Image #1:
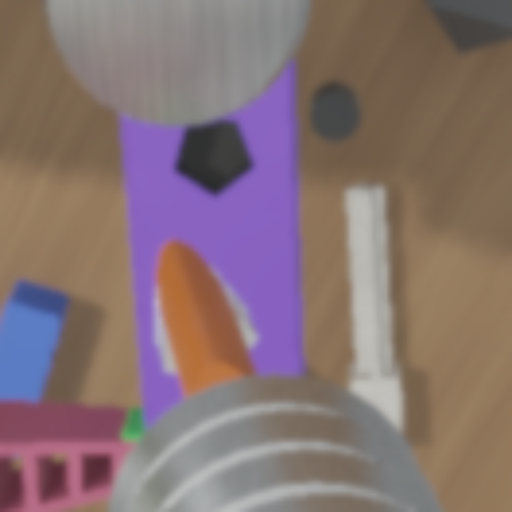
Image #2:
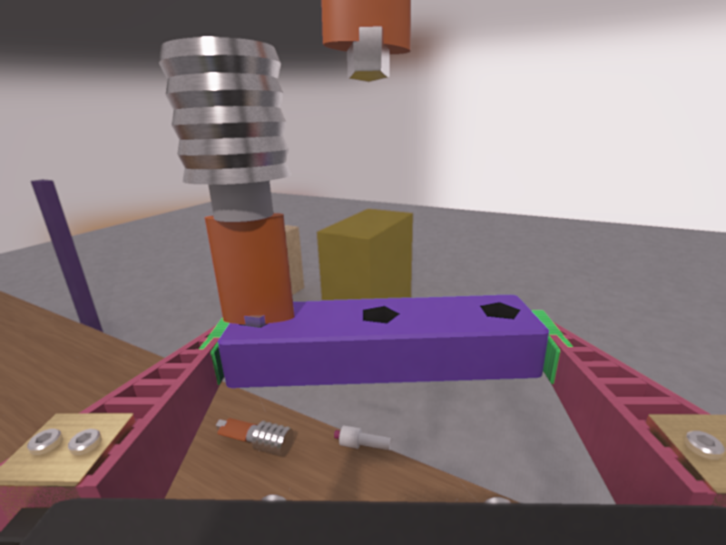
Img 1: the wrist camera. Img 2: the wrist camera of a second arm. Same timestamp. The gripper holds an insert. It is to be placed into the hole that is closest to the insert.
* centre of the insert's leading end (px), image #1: (195, 308)
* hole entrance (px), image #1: (213, 156)
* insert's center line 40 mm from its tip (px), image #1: (249, 468)
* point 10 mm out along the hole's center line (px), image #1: (211, 174)
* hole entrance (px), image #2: (379, 314)
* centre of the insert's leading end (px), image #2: (368, 76)
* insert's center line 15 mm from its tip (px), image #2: (367, 10)
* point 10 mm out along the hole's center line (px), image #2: (378, 285)
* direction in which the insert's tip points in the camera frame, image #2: [0.01, 0.98, 0.20]
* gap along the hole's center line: 68.5 mm
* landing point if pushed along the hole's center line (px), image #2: (374, 314)
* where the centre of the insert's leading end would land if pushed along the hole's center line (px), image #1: (212, 145)
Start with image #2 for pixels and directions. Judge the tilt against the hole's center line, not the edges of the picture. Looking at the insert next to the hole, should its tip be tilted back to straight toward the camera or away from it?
Its tip should be tilted back away from the camera.
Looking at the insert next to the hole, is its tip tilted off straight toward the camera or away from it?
Its tip is tilted off toward the camera.
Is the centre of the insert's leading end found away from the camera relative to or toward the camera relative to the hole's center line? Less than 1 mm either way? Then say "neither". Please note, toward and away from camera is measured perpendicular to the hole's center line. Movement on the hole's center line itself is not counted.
neither
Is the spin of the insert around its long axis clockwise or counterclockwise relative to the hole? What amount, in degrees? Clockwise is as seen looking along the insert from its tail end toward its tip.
counterclockwise, 15.2°
